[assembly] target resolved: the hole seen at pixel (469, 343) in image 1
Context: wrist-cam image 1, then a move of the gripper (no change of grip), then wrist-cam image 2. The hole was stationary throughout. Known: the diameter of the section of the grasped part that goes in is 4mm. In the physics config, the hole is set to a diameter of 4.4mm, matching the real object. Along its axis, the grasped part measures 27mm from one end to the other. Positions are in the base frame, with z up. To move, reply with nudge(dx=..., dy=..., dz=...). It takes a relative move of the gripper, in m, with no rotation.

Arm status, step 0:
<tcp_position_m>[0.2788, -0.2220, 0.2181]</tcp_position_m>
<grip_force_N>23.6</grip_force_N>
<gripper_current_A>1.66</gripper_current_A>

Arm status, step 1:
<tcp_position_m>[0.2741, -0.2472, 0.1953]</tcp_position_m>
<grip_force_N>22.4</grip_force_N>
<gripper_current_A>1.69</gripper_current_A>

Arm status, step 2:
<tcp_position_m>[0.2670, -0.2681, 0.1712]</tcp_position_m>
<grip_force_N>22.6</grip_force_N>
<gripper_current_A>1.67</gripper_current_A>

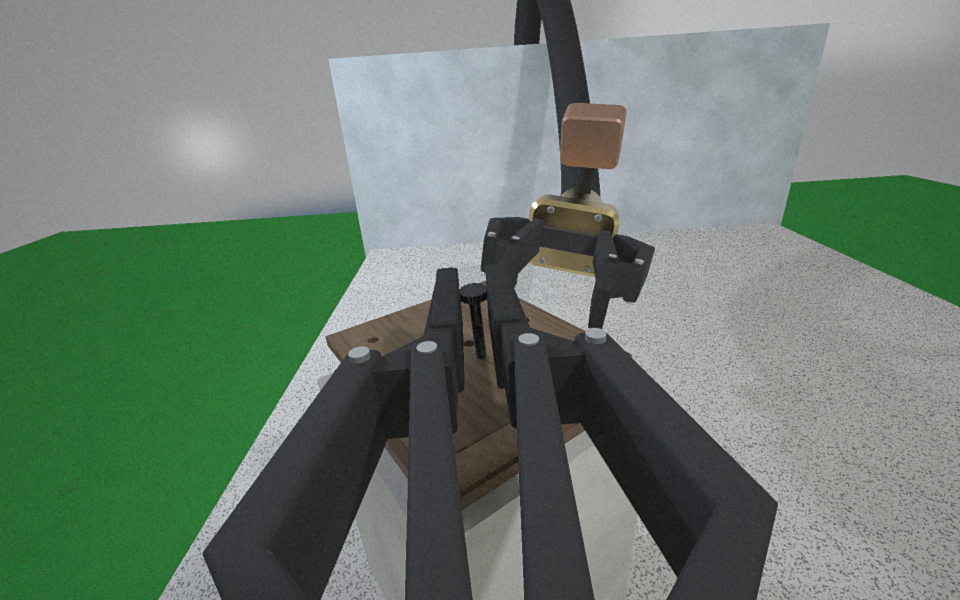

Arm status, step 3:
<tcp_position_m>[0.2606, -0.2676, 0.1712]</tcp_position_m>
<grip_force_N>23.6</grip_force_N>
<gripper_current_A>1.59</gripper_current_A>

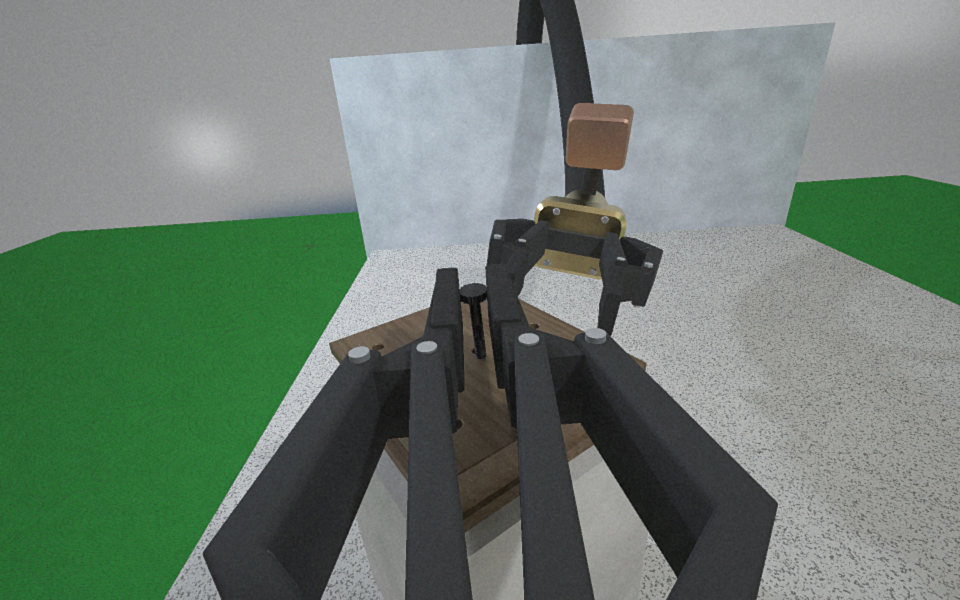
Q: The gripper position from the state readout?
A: [0.2606, -0.2676, 0.1712]
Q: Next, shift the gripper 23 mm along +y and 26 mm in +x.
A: nudge(dx=0.0260, dy=0.0230, dz=0.0000)
